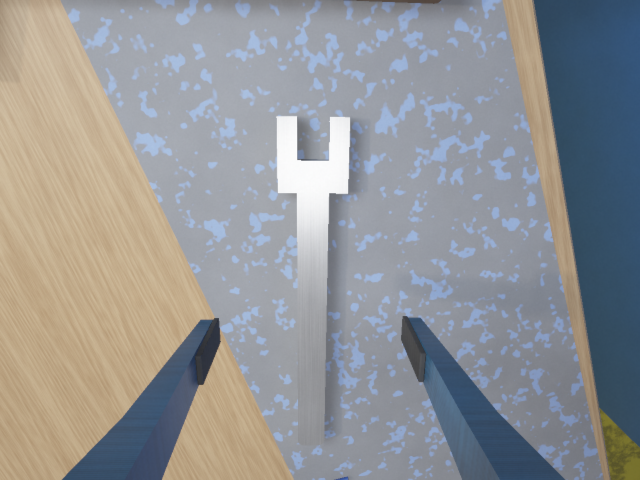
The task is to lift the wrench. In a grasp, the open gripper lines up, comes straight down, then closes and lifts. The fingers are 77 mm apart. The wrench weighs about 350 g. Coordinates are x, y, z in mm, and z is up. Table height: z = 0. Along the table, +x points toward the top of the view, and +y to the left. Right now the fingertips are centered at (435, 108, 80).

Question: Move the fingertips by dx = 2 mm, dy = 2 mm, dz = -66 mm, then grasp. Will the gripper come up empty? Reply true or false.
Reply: true

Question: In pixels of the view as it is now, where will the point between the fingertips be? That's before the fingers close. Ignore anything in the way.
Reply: (307, 269)
